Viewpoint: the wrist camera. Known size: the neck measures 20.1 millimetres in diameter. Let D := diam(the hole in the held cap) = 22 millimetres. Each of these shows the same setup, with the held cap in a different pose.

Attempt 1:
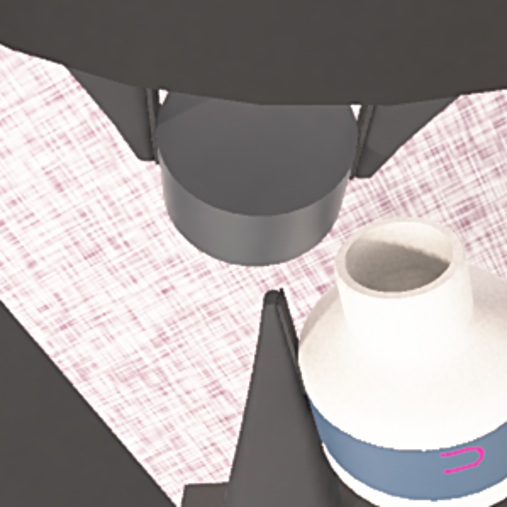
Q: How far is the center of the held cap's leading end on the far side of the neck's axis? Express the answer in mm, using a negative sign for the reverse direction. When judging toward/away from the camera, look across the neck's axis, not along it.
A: 1.5
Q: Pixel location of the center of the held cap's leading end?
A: (252, 184)
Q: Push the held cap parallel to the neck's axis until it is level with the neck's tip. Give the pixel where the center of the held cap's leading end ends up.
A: (279, 275)

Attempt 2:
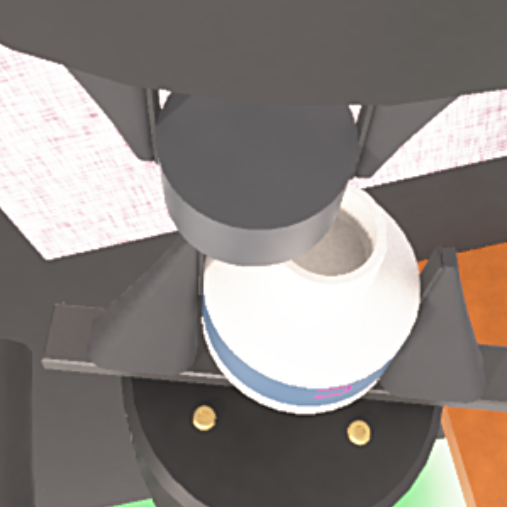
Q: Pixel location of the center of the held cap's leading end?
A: (252, 181)
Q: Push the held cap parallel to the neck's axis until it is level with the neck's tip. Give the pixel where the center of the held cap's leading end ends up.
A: (246, 223)

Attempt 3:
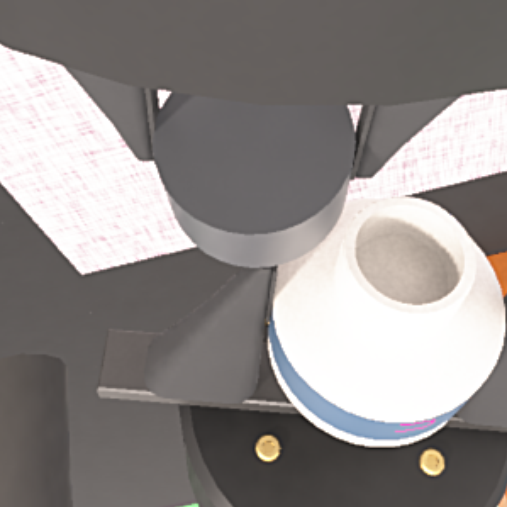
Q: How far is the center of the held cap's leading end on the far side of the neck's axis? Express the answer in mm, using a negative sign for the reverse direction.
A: 0.8
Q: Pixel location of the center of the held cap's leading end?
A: (257, 180)
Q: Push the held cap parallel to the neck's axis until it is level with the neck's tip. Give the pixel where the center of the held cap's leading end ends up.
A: (255, 207)

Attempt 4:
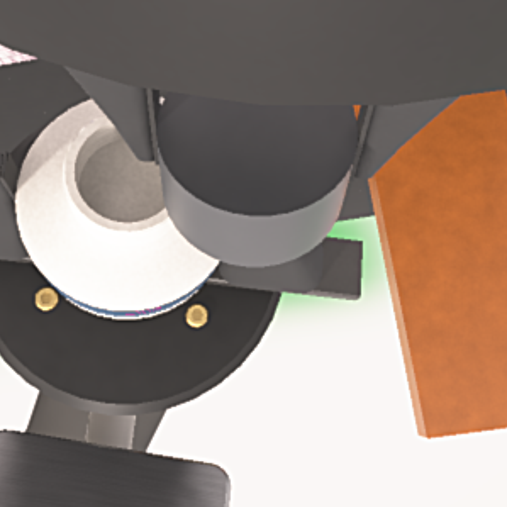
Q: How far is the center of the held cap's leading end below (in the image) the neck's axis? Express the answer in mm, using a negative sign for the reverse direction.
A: 3.8
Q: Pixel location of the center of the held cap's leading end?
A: (252, 184)
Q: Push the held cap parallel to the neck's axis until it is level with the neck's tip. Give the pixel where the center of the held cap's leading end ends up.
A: (245, 197)

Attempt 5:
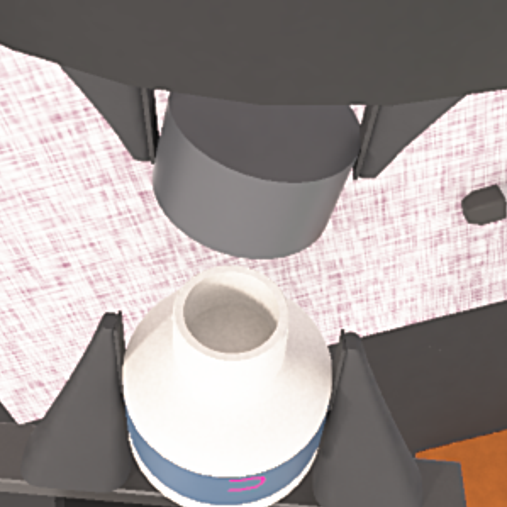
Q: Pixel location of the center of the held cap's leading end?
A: (241, 190)
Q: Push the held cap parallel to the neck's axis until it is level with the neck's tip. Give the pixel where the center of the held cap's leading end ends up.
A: (234, 311)

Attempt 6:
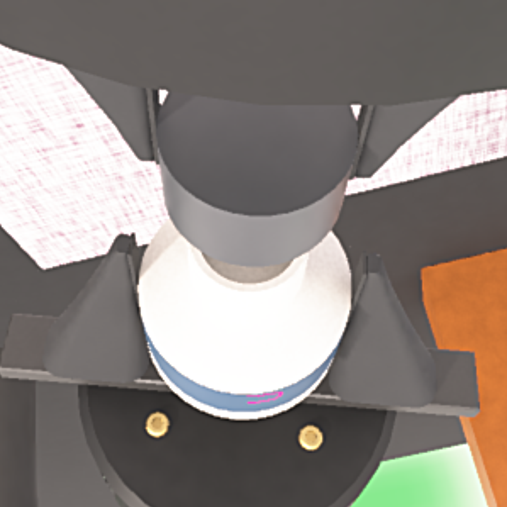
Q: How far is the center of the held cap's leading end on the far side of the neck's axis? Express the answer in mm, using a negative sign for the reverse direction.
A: 0.0
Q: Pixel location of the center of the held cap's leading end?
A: (252, 184)
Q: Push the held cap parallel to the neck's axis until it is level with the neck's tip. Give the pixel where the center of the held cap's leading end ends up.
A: (248, 237)

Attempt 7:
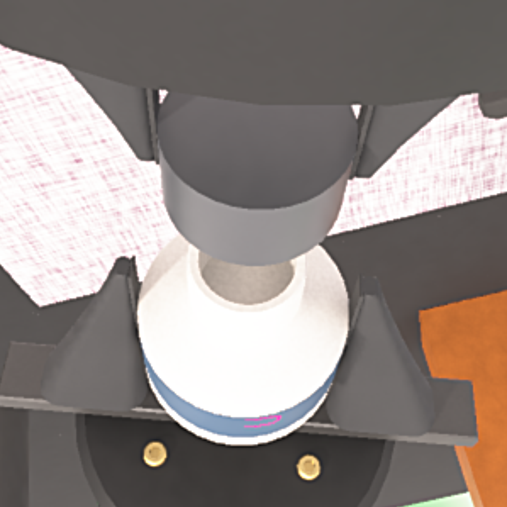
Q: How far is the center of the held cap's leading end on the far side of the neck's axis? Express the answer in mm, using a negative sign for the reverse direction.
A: 0.7
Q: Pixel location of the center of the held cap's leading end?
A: (252, 186)
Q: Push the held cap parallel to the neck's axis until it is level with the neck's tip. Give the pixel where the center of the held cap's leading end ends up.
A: (247, 255)
